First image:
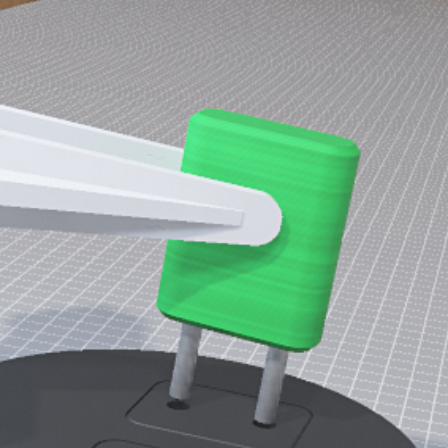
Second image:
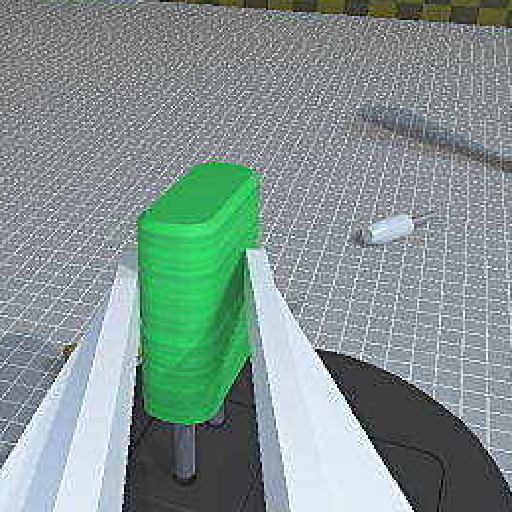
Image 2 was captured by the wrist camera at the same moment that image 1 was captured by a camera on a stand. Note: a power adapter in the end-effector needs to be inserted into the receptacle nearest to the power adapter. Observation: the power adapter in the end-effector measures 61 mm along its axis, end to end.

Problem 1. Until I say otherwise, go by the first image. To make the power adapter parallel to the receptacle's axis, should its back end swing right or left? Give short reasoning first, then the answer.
Tip at (221,409)
50 mm back along its center line: (265,181)
If it were straight, that would be at (247,179)
The difference has a component of 18.1 px right
At about 4.92 px/mm, that's 18.1 / 4.92 = 3.7 mm
Its back end leans asin(3.7 / 50) = 4° that way, so its tip points left
Answer: left
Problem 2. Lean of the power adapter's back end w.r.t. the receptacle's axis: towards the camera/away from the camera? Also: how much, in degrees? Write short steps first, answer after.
If it were straight, the power adapter would be seen about 69° from end-on
It's seen about 69° from end-on
Its back end leans 69 - 69 = 0°
Answer: 0°
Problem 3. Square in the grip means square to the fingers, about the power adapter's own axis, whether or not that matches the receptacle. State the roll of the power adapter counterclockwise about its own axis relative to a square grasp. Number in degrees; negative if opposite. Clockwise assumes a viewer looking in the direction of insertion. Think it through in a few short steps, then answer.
Across its tip, its midline runs from (169,395) to (273,424)
Square in the fingers, that would run from (167,402) to (274,417)
So it's rolled about 21° clockwise
Answer: -21
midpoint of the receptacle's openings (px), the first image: (221,414)
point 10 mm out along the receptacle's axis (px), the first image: (226,370)
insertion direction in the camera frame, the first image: [-0.10, 0.96, 0.24]
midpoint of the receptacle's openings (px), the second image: (200,448)
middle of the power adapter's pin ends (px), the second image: (200,445)
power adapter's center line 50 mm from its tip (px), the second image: (201,245)
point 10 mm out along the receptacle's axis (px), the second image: (200,415)
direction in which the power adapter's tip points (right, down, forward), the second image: [0.00, 0.88, 0.48]
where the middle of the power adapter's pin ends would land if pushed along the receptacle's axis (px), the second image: (200,448)
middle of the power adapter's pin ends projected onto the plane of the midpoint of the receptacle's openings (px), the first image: (220,414)
